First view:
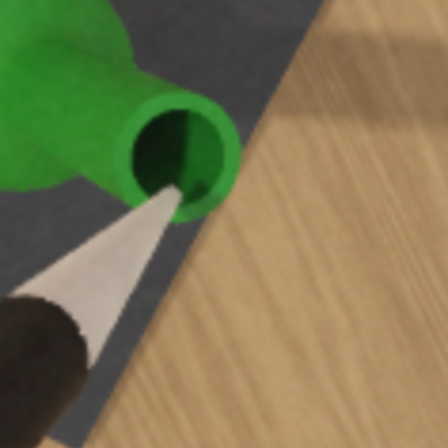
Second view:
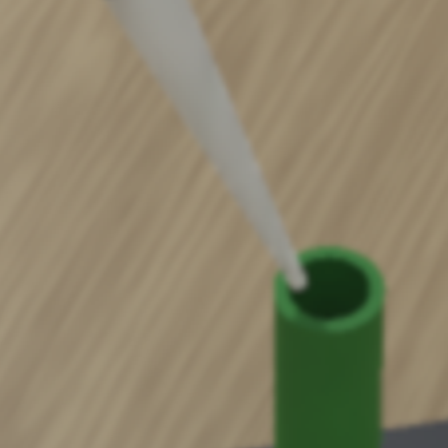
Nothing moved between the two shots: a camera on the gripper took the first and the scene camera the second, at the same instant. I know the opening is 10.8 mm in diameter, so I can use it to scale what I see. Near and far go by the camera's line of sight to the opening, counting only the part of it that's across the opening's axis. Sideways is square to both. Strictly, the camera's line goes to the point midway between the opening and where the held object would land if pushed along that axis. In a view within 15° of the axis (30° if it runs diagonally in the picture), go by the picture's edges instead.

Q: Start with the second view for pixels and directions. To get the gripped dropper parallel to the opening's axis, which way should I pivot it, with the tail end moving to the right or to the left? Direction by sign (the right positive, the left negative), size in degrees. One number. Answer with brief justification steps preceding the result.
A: Tip at (299, 285)
30 mm back along its center line: (195, 89)
If it were straight, that would be at (300, 124)
The difference has a component of 106.3 px to the left
At about 8.09 px/mm, that's 106.3 / 8.09 = 13.1 mm
Its tail end leans asin(13.1 / 30) = 26° that way, so its tip points to the right
Final answer: 26
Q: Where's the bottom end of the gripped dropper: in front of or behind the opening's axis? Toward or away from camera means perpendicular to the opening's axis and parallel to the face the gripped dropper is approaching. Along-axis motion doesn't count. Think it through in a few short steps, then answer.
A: The second view: tip at (299, 285), opening at (329, 288)
The first view: tip at (172, 195), opening at (178, 157)
Let g be the gap along the axis, d the offset away from the second view's camera, and s the offset to the right in the second view
s ≈ -3.8 mm
In the second view it looks 0.3 mm out along the axis: 0.65 g + 0.76 d = 0.3
In the first view it looks 1.3 mm out along the axis: 0.39 g - 0.9 d + 0.2 s = 1.3
Solving: g = 2.1 mm, d = -1.4 mm
Final answer: In front
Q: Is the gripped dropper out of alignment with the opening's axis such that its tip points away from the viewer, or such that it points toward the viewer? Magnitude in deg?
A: 24° toward
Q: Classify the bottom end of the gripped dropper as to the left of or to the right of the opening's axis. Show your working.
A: Tip at (299, 285), opening at (329, 288)
Gap along the axis ≈ 2.1 mm
Pushed straight in, it lands at (299, 296)
Its miss has a component of 29.3 px to the left
Scale that way ≈ 7.78 px/mm
Offset = 29.3 / 7.78 = 3.8 mm
Final answer: Left
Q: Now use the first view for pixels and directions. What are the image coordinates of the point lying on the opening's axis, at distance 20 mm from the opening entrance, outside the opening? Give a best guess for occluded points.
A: (250, 194)
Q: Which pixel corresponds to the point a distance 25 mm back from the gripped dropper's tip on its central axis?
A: (106, 268)
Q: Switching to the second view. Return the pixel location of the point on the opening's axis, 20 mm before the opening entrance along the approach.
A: (330, 183)
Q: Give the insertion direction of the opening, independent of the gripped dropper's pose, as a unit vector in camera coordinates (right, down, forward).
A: [0.00, 0.72, 0.70]
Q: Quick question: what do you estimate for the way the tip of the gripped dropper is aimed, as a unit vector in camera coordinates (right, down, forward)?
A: [0.44, 0.85, 0.31]
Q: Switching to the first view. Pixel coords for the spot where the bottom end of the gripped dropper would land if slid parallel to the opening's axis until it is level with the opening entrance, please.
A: (165, 191)
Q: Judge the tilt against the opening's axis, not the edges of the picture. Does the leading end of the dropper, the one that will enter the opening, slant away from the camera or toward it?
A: away
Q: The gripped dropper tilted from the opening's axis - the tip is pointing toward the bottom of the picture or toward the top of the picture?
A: Up
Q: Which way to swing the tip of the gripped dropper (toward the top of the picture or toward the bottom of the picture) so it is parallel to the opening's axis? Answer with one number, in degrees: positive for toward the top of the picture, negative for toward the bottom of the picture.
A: -21
